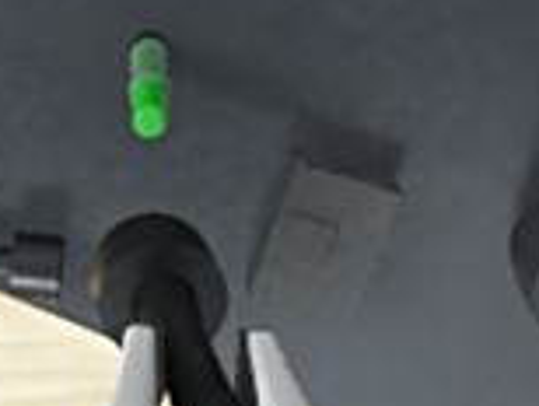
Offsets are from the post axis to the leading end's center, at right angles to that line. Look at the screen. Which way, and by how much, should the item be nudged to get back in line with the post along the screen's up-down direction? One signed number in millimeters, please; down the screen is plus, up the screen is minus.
-3.2 mm
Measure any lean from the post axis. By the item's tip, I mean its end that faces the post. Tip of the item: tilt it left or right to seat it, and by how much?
Right by 8°
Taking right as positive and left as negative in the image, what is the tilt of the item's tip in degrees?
-8°
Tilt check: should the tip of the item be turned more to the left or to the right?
right
